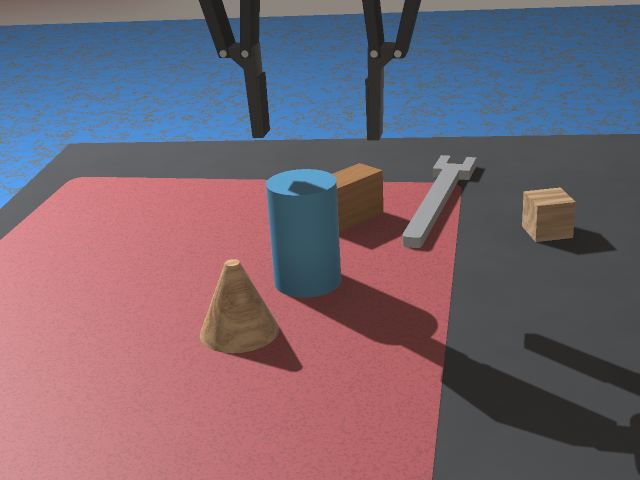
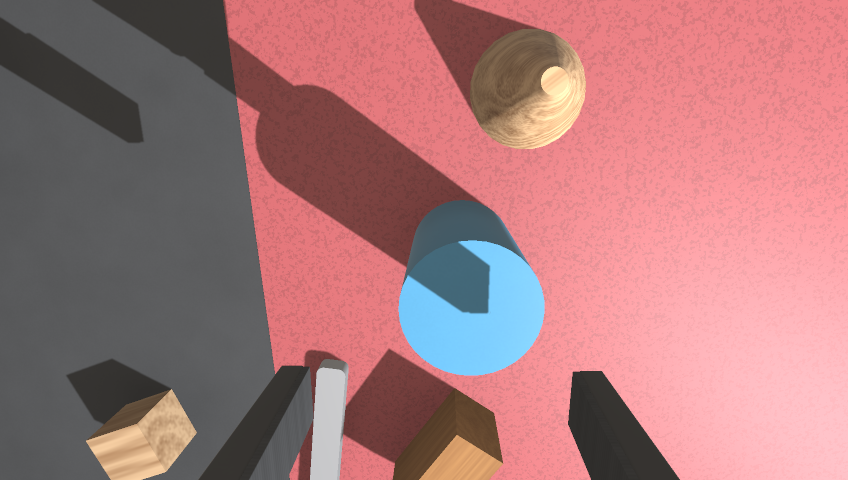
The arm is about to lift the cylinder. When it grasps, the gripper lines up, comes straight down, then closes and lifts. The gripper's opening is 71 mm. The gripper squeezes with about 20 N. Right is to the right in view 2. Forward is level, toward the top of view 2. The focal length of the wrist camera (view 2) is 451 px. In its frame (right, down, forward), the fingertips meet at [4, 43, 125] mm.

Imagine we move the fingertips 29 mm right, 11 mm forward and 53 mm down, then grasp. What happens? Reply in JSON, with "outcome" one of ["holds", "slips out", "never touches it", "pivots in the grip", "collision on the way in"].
{"outcome": "collision on the way in"}

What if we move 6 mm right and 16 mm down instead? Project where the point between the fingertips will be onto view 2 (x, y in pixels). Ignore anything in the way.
[458, 365]

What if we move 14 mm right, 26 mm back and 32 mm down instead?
[478, 407]

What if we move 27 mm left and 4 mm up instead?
[340, 401]

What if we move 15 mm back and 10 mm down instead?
[439, 420]

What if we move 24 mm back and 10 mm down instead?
[439, 445]

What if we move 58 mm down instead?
[440, 310]

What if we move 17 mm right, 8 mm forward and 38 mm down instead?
[488, 312]

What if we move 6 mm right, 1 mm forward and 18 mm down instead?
[457, 358]
